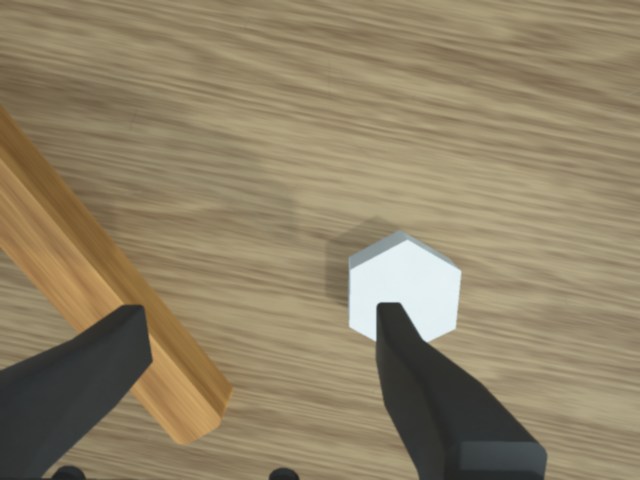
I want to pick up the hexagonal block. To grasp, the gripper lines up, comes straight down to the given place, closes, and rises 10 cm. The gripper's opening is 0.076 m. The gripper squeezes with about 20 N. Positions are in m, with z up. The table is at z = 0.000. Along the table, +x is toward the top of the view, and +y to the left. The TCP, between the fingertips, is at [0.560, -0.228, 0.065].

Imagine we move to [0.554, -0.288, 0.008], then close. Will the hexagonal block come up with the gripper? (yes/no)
yes
